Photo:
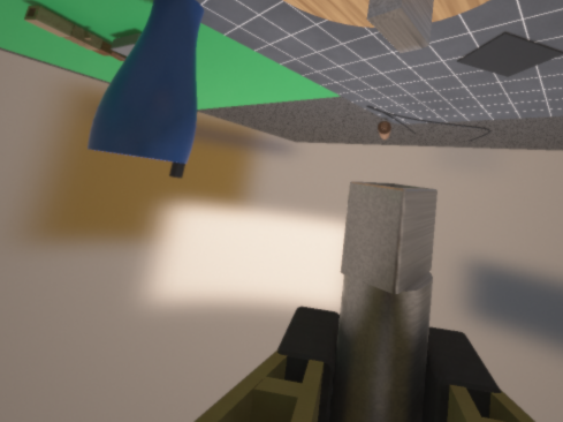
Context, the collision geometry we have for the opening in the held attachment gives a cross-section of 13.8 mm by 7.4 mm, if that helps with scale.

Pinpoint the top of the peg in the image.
(399,37)
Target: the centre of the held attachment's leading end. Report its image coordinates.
(396,185)
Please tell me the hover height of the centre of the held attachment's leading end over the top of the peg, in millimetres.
28.9
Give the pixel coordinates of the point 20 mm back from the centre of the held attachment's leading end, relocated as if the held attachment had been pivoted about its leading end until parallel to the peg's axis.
(384,293)
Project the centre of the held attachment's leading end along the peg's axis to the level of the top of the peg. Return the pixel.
(411,49)
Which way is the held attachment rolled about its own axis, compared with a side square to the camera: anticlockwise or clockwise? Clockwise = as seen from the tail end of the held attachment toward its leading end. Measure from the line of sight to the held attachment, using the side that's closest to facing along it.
Anticlockwise
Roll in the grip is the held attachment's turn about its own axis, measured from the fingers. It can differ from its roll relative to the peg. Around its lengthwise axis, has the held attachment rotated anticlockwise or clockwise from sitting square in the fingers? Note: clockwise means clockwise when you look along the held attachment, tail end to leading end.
Anticlockwise
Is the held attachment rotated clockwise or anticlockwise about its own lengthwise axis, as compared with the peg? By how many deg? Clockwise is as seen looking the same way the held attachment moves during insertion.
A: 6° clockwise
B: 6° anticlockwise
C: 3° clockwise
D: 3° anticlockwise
C
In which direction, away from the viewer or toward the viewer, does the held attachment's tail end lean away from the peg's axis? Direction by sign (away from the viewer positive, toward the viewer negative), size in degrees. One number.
+4
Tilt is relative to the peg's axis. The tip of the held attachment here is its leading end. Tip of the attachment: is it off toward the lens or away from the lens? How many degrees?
Toward the lens, 4°
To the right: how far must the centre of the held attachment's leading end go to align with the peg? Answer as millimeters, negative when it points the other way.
-2.7
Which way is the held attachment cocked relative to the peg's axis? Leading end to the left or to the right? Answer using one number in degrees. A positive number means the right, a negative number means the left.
-1
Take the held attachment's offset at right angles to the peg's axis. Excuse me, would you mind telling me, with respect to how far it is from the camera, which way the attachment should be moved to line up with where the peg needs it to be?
Nearer the camera
